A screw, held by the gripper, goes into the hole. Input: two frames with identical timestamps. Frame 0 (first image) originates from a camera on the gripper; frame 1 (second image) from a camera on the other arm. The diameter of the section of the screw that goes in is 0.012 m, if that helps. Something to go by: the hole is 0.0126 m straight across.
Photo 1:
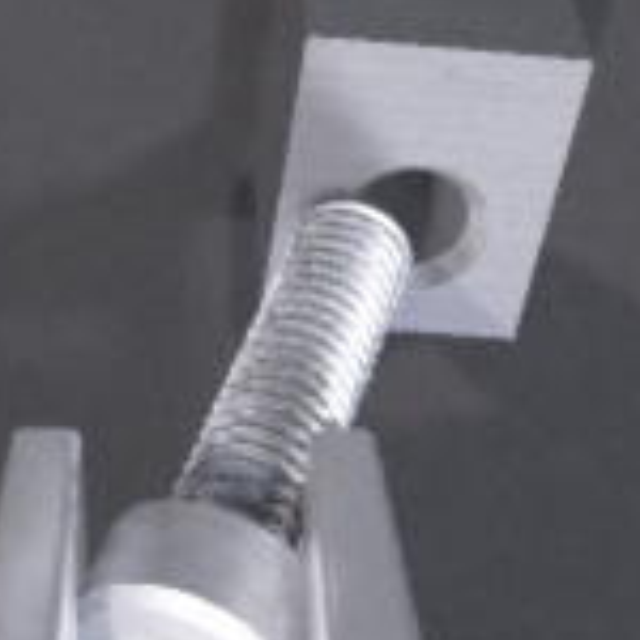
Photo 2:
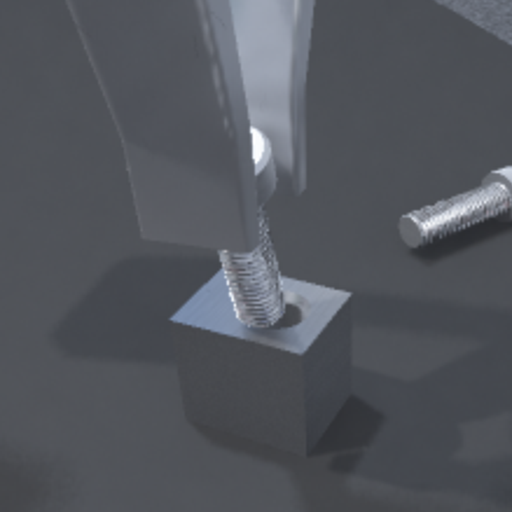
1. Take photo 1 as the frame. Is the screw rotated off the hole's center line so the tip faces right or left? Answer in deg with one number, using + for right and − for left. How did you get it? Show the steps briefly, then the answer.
Tip at (355, 245)
30 mm back along its center line: (261, 464)
If it were straight, that would be at (381, 468)
The difference has a component of 119.0 px left
At about 11.56 px/mm, that's 119.0 / 11.56 = 10.3 mm
Its tail end leans asin(10.3 / 30) = 20° that way, so its tip points right
Answer: 20
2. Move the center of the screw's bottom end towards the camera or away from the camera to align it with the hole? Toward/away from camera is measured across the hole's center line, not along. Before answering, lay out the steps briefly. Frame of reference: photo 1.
Photo 1: tip at (355, 245), hole at (409, 230)
Photo 2: tip at (260, 308), hole at (276, 309)
Let g be the gap along the axis, d the offset away from photo 1's camera, and s the offset to the right in photo 1
s ≈ -5.6 mm
In photo 1 it looks 0.6 mm out along the axis: 0.64 g + 0.77 d + 0.02 s = 0.6
In photo 2 it looks 0.6 mm out along the axis: 0.82 g - 0.14 d + 0.55 s = 0.6
Solving: g = 4.1 mm, d = -2.5 mm
Answer: Away
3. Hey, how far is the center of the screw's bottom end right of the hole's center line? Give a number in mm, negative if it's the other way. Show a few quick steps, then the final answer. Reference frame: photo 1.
Tip at (355, 245), hole at (409, 230)
Gap along the axis ≈ 4.1 mm
Pushed straight in, it lands at (352, 219)
Its miss has a component of 55.2 px left
Scale that way ≈ 9.85 px/mm
Offset = 55.2 / 9.85 = 5.6 mm
Answer: -5.6
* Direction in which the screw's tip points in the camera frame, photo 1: [0.33, -0.61, 0.72]
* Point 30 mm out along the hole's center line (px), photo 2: (270, 200)
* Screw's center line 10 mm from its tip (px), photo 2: (254, 282)
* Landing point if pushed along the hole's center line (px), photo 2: (262, 322)
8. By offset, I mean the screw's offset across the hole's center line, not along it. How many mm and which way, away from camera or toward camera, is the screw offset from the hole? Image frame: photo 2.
4.8 mm toward the camera.
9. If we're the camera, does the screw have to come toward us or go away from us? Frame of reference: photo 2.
away from us
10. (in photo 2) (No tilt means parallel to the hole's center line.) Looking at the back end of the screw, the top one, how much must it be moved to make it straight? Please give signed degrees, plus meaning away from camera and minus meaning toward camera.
+19°
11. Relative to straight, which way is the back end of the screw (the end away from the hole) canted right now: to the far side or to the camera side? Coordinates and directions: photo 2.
Camera side
